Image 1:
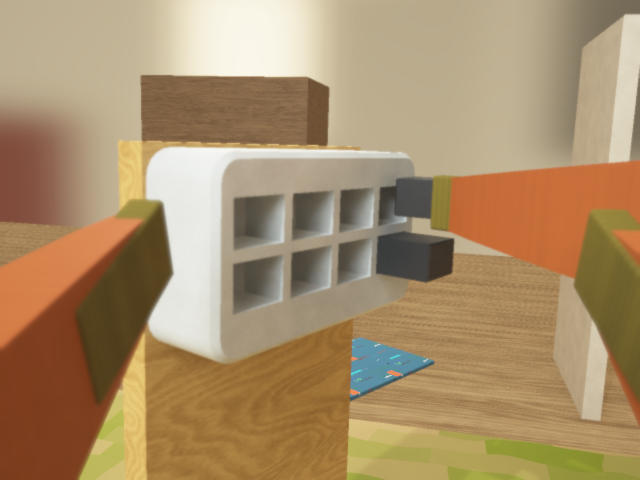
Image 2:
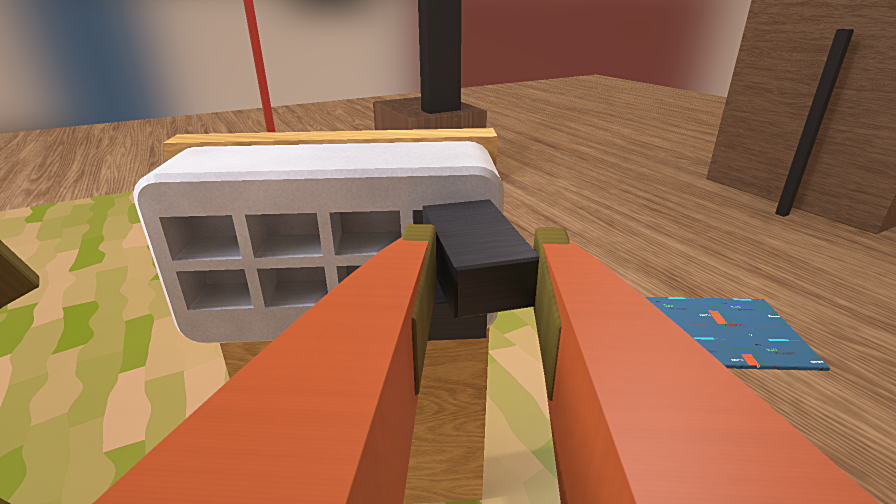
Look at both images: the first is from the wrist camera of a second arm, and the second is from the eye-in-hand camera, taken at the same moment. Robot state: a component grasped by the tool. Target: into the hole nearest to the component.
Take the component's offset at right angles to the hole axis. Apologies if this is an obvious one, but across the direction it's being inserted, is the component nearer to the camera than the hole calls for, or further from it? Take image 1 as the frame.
further
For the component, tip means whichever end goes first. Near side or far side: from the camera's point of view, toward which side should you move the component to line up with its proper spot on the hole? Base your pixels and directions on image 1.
Near side
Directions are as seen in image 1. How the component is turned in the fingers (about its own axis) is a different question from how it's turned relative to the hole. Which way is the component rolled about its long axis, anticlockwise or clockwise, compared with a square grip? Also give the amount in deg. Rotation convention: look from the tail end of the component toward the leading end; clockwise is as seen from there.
0°
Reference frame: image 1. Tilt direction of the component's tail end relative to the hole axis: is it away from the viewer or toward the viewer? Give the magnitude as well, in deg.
away, 10°
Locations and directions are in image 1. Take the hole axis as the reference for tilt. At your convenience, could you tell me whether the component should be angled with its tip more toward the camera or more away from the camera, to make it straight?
Away
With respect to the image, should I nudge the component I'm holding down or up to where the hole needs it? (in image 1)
down
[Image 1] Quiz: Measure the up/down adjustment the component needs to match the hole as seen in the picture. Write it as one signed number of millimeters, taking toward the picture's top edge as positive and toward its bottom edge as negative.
-4.1 mm
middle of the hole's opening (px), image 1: (393, 205)
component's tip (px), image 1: (403, 195)
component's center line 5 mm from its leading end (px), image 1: (416, 196)
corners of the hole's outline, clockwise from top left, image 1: (379, 187), (408, 185), (406, 221), (378, 226)
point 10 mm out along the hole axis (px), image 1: (416, 207)
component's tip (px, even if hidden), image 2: (456, 223)
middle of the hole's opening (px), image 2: (447, 231)
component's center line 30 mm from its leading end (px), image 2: (486, 271)
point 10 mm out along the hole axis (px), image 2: (449, 245)
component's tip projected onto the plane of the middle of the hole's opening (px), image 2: (455, 219)
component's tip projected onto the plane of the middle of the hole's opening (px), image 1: (397, 194)
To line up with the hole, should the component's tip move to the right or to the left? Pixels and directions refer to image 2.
left
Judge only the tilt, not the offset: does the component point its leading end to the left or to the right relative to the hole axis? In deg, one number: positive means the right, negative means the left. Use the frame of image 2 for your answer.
-10
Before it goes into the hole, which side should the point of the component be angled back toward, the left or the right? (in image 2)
It should be angled back toward the right.
